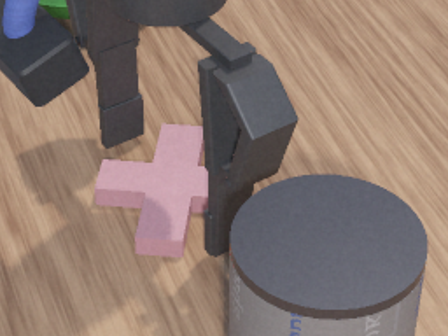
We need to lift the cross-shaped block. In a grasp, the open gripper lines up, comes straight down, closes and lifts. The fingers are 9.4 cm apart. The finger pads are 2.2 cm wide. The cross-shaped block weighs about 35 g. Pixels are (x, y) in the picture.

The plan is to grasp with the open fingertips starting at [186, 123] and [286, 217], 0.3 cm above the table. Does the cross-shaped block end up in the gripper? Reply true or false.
false
